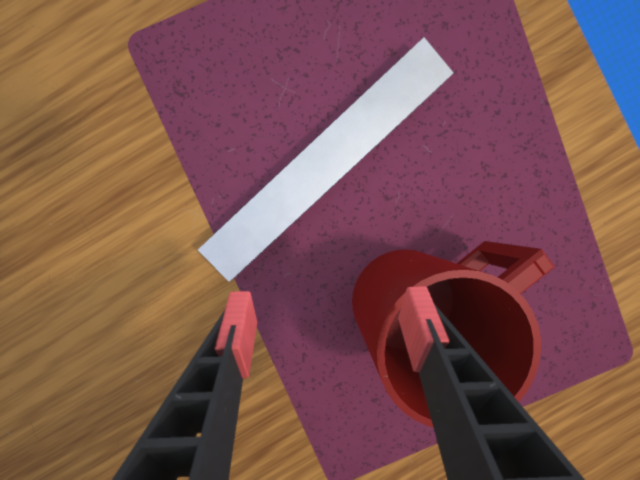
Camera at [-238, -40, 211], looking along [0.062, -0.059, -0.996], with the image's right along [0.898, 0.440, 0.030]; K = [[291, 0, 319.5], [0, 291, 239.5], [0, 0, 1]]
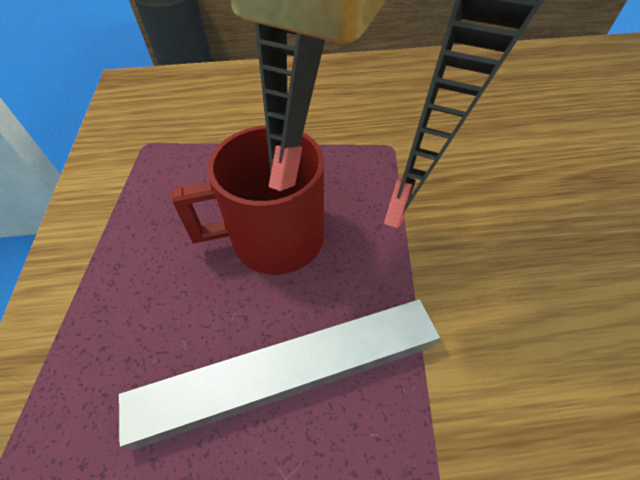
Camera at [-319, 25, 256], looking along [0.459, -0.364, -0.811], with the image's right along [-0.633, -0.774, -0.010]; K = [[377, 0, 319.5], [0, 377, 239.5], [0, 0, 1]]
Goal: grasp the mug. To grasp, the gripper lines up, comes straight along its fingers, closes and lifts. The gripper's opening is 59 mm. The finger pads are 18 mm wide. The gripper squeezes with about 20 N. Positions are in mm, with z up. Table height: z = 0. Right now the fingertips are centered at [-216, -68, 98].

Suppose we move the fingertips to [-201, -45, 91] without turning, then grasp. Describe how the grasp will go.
The fingers miss it, and close on air.

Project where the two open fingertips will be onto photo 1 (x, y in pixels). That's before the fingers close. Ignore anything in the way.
[313, 269] and [453, 265]

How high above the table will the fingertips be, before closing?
91 mm

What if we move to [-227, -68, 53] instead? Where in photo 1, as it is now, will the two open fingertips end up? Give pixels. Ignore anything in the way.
[253, 273] and [360, 271]

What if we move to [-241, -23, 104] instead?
[240, 172] and [403, 169]
